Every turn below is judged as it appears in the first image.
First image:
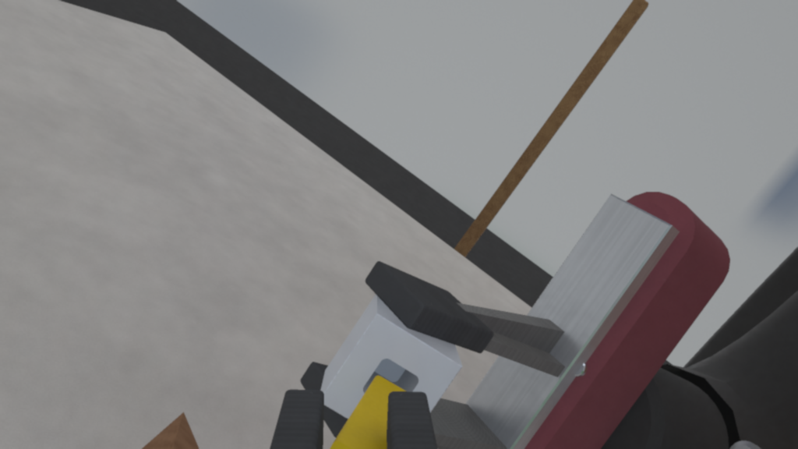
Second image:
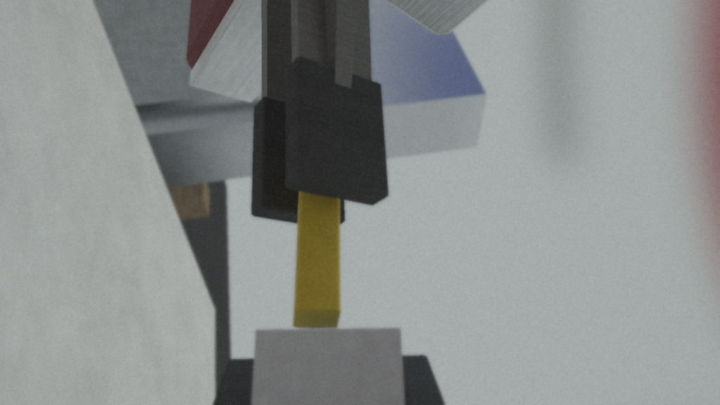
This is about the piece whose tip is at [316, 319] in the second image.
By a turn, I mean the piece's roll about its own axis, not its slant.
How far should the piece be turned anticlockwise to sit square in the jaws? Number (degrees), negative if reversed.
26
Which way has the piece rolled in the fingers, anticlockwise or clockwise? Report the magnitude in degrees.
26 degrees clockwise
